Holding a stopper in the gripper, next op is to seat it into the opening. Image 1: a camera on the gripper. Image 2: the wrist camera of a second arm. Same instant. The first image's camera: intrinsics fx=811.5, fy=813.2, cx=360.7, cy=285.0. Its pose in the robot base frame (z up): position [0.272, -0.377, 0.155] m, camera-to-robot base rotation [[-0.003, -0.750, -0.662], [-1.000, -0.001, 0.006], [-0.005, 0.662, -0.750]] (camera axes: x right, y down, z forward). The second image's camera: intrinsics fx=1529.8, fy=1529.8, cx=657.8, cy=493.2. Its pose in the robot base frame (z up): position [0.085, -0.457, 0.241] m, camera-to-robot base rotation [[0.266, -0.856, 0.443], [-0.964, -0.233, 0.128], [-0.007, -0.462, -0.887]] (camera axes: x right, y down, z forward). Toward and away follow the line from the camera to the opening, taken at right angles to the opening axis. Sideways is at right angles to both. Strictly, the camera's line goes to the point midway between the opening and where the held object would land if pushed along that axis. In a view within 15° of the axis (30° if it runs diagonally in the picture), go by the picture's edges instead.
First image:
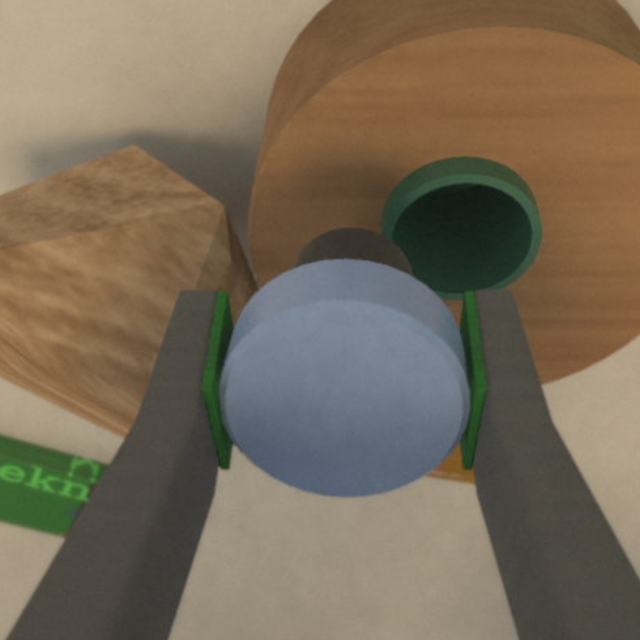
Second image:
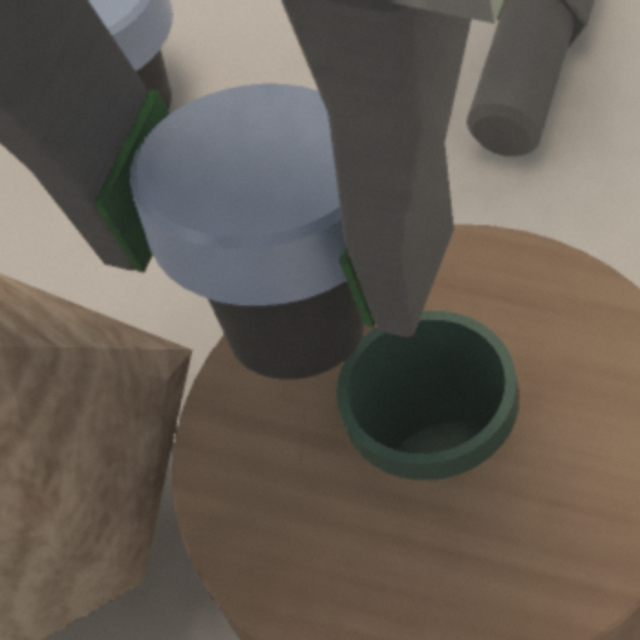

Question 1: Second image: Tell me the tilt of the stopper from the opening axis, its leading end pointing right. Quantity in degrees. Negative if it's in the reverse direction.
-5

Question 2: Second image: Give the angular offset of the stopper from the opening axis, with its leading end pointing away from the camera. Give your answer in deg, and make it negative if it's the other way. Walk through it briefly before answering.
If it were straight, the stopper would be seen about 36° from end-on
It's seen about 45° from end-on
Its rear end leans 45 - 36 = 9° away from the camera, so its leading end points towards the camera
So: -9

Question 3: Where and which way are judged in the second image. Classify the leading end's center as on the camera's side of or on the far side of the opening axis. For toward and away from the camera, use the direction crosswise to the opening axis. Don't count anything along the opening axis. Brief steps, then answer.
The second image: leading end at (296, 329), opening at (426, 385)
The first image: leading end at (352, 281), opening at (461, 241)
Let g be the gap along the axis, d the offset away from the second image's camera, and s the offset to the right in the second image
s ≈ -15.1 mm
In the second image it looks 12.1 mm out along the axis: 0.54 g + 0.84 d + 0.05 s = 12.1
In the first image it looks 3.8 mm out along the axis: 0.63 g - 0.71 d - 0.33 s = 3.8
Solving: g = 8.9 mm, d = 9.6 mm
So: Far side

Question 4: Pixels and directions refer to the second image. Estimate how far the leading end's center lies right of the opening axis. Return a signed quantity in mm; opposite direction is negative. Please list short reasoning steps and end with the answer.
Leading end at (296, 329), opening at (426, 385)
Gap along the axis ≈ 8.9 mm
Pushed straight in, it lands at (309, 363)
Its miss has a component of 104.1 px left
Scale that way ≈ 6.91 px/mm
Offset = 104.1 / 6.91 = 15.1 mm
So: -15.1
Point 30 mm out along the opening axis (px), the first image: (480, 378)
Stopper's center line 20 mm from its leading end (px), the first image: (347, 357)
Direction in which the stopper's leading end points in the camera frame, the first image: [0.02, -0.52, 0.86]
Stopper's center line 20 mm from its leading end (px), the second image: (272, 224)
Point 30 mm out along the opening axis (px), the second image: (393, 262)
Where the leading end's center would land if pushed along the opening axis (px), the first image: (352, 246)
